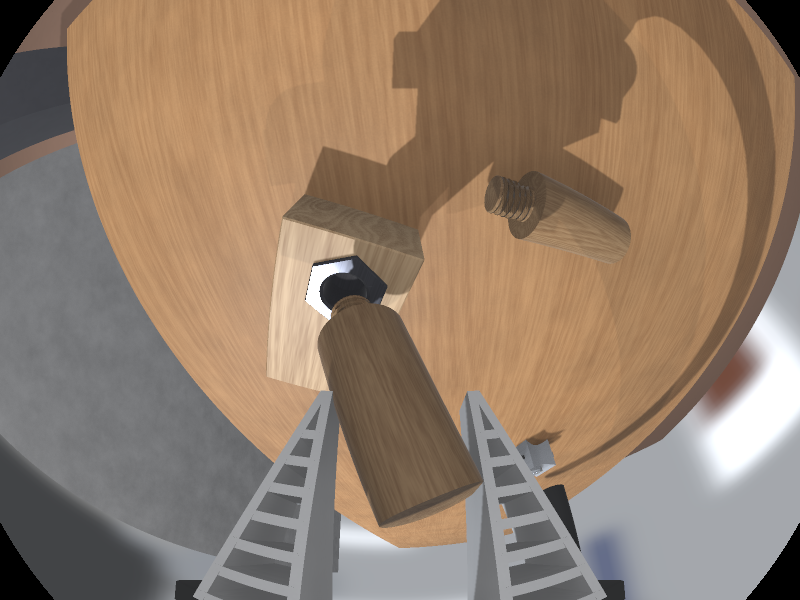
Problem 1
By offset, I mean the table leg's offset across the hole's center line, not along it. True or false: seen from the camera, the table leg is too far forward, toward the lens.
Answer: False
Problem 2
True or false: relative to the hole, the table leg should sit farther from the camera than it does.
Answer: False
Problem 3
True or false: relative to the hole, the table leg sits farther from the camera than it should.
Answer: True
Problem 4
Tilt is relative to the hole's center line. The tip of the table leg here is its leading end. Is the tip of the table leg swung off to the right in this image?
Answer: No.
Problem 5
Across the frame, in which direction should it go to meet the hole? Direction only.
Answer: left
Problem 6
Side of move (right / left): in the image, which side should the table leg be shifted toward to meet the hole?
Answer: Left
